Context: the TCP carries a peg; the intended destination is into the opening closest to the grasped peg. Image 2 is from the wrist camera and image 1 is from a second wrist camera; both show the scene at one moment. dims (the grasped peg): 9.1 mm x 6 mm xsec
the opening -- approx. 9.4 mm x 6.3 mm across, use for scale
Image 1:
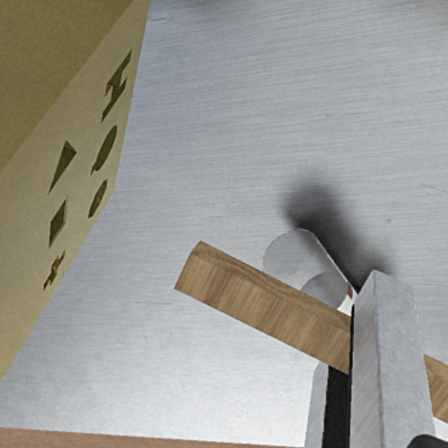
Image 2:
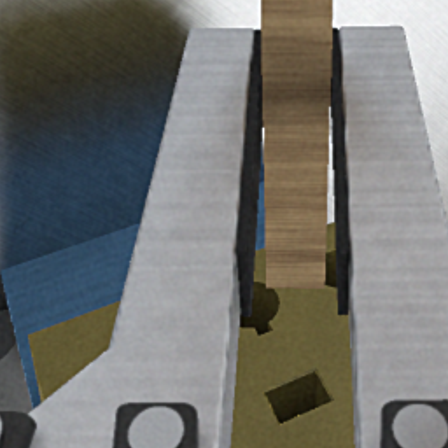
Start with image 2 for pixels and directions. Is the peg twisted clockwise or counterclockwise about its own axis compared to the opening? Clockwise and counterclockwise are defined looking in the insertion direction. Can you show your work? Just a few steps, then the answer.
Across its leading end, its midline runs from (266, 271) to (324, 271)
Matched to the opening, that would run from (269, 282) to (321, 261)
So it's rolled about 25° clockwise
Answer: Clockwise

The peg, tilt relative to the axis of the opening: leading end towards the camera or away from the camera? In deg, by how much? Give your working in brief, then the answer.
If it were straight, the peg would be seen about 43° from end-on
It's seen about 36° from end-on
Its back end leans 43 - 36 = 7° towards the camera, so its leading end points away from the camera
Answer: 7° away

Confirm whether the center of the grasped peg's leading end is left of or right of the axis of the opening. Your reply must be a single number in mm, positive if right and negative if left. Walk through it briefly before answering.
Leading end at (295, 271), opening at (298, 395)
Gap along the axis ≈ 24.8 mm
Pushed straight in, it lands at (299, 379)
Its miss has a component of 2.4 px right
Scale that way ≈ 5.97 px/mm
Offset = 2.4 / 5.97 = 0.4 mm
Answer: 0.4

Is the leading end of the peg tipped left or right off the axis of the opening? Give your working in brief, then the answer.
Leading end at (295, 271)
50 mm back along its center line: (297, 28)
If it were straight, that would be at (285, 2)
The difference has a component of 10.1 px right
At about 7.47 px/mm, that's 10.1 / 7.47 = 1.4 mm
Its back end leans asin(1.4 / 50) = 2° that way, so its leading end points left
Answer: Left

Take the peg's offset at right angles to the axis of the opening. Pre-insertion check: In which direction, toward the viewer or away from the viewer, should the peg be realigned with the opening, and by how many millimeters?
Toward the viewer, 3.0 mm
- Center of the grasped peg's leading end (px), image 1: (186, 264)
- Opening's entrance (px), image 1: (58, 222)
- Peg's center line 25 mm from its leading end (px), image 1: (297, 319)
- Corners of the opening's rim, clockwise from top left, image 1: (67, 196), (65, 223), (49, 247), (51, 221)
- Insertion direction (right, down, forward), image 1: [-0.90, -0.39, -0.20]
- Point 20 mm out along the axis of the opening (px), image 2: (294, 308)
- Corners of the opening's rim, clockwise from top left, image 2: (264, 391), (315, 369), (331, 399), (279, 422)
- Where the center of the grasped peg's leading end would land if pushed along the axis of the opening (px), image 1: (64, 216)
